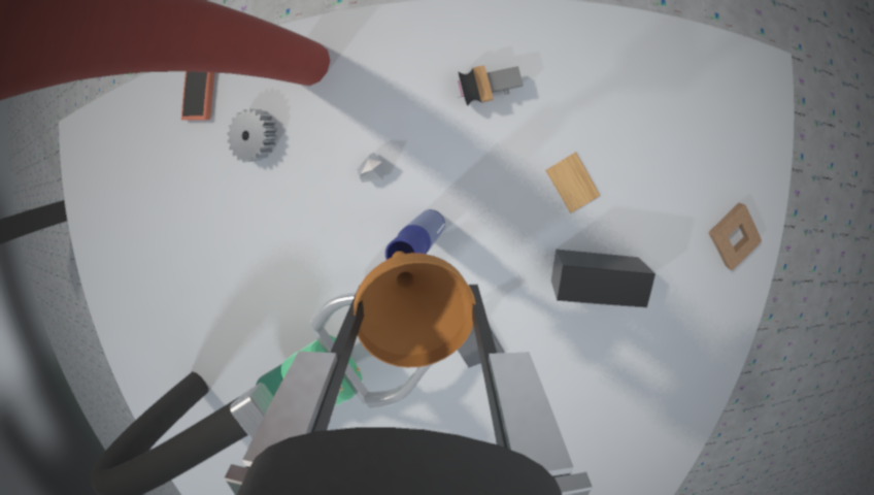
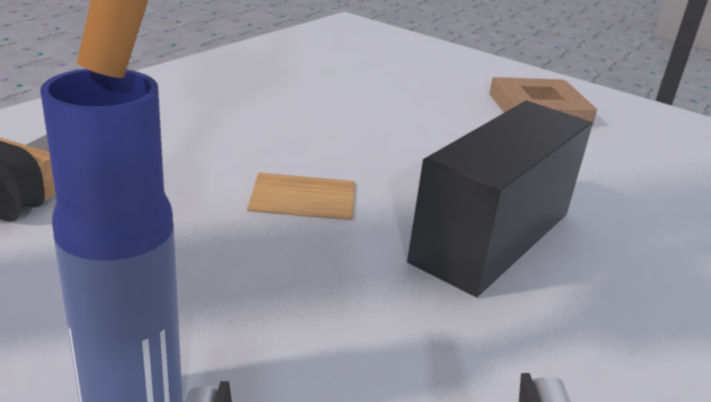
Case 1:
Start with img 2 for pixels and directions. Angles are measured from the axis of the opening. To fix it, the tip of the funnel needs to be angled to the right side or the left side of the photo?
It needs to be angled to the right side.
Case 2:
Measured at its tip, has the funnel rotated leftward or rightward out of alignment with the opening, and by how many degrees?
Leftward, 20°
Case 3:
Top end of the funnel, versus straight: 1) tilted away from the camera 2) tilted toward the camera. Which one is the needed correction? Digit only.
2
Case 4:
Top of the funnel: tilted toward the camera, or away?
Away
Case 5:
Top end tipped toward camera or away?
away
